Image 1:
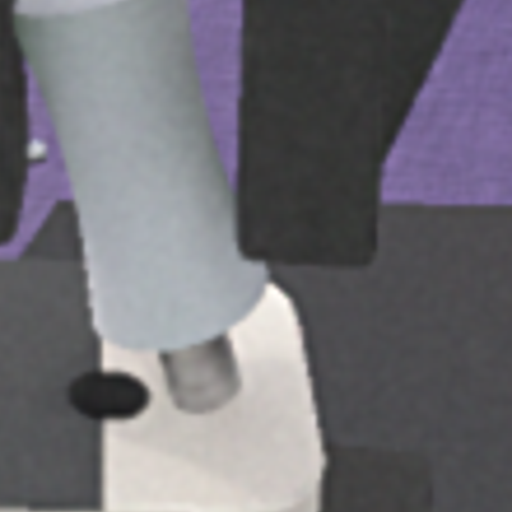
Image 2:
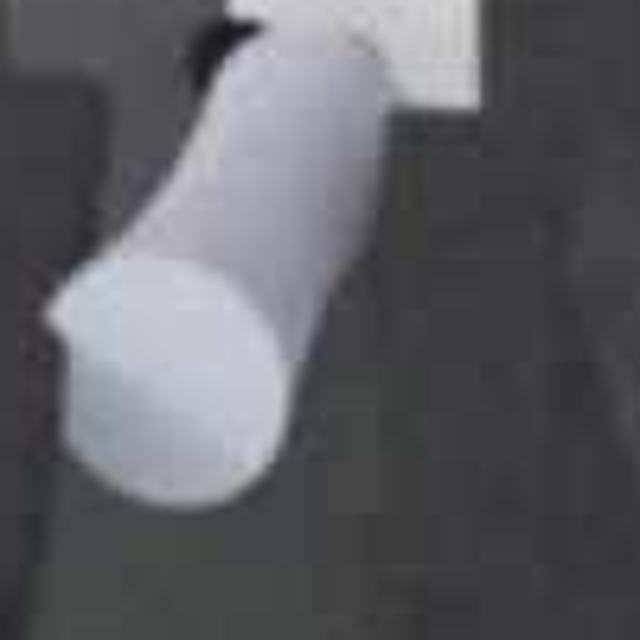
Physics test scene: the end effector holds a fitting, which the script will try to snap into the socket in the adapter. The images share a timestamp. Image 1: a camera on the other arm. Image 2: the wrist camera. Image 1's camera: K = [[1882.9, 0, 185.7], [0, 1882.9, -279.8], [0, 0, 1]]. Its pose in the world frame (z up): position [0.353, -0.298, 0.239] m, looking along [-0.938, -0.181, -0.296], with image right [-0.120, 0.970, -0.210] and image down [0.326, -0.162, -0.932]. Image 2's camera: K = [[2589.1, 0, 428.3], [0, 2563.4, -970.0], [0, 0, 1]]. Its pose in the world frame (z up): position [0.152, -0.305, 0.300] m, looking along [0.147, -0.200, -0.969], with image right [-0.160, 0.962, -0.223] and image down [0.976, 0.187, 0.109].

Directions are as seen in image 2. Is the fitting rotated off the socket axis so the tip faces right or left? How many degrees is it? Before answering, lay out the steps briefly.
Tip at (350, 71)
30 mm back along its center line: (186, 338)
If it were straight, that would be at (371, 367)
The difference has a component of 183.9 px left
At about 19.79 px/mm, that's 183.9 / 19.79 = 9.3 mm
Its tail end leans asin(9.3 / 30) = 18° that way, so its tip points right
Final answer: right, 18°

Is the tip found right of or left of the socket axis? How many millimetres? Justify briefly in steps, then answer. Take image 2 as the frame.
Tip at (350, 71), socket at (237, 61)
Gap along the axis ≈ 0.9 mm
Pushed straight in, it lands at (350, 63)
Its miss has a component of 113.4 px right
Scale that way ≈ 16.09 px/mm
Offset = 113.4 / 16.09 = 7.0 mm
Final answer: right, 7.0 mm

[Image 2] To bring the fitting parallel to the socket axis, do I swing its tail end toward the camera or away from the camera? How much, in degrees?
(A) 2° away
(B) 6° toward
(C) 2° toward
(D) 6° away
A

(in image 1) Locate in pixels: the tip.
(207, 390)

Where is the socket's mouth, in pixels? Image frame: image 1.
(109, 395)

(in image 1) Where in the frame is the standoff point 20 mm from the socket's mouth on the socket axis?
(127, 149)

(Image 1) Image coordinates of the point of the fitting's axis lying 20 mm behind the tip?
(139, 148)

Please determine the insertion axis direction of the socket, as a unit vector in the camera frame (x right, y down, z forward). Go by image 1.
[-0.08, 0.96, 0.28]

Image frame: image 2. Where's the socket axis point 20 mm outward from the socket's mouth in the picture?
(233, 243)

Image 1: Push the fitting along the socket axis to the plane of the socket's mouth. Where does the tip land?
(206, 402)
